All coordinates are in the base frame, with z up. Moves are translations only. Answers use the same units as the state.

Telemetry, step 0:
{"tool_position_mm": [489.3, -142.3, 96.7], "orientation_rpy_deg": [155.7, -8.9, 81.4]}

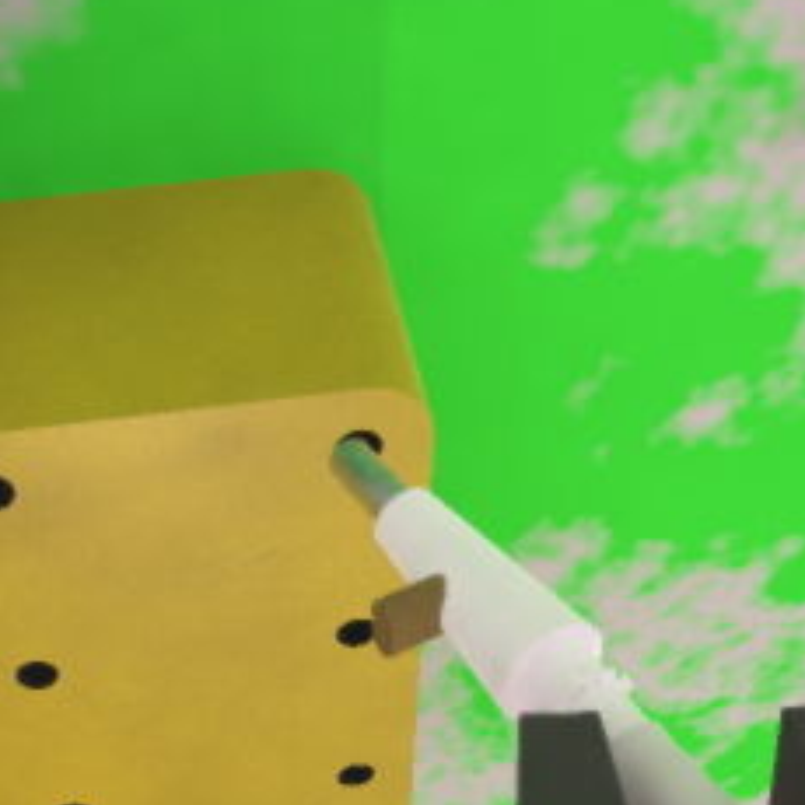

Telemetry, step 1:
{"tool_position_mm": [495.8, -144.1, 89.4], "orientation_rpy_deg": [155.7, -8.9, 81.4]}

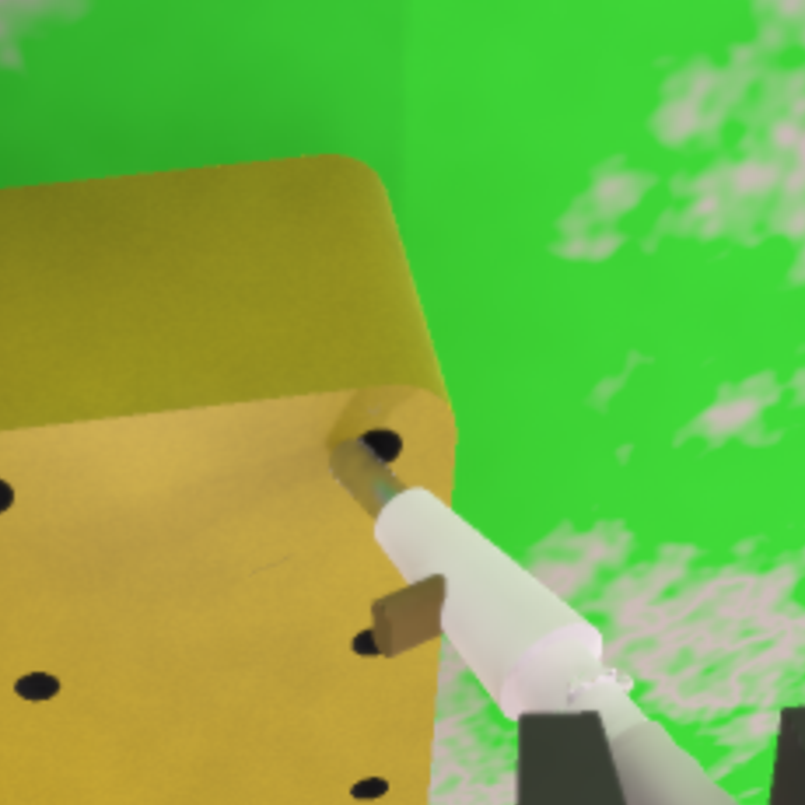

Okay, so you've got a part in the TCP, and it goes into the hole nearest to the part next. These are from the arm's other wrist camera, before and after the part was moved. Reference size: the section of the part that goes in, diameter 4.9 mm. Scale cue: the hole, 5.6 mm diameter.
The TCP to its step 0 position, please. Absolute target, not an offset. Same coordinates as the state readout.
[489.3, -142.3, 96.7]
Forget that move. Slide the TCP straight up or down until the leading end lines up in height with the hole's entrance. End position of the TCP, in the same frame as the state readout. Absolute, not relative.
[495.8, -144.1, 88.4]
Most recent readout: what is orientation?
[155.7, -8.9, 81.4]
